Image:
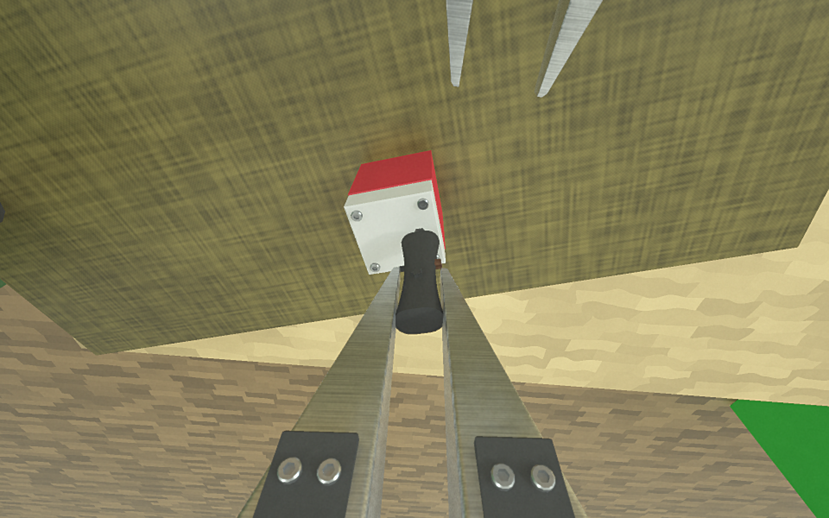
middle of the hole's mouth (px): (420, 233)
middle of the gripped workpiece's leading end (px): (420, 234)
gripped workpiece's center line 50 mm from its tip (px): (419, 299)
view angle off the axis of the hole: 32°
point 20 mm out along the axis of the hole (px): (419, 255)
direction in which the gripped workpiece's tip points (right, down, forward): [0.02, -0.60, 0.80]
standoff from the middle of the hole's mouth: 3.6 mm
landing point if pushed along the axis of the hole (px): (420, 230)
